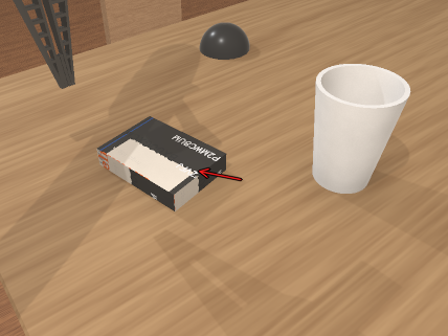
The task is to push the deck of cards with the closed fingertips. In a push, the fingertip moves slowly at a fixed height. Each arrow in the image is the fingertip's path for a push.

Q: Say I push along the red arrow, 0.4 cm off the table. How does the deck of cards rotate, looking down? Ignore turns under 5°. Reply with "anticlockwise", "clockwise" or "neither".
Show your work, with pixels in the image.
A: The push goes from (240, 179) to (199, 171).
In the image, it goes mostly left.
The center of mass is at (161, 159).
The push's line passes through the center of mass.
Pushing left, through the center of mass, slides it with almost no turn.
Answer: neither
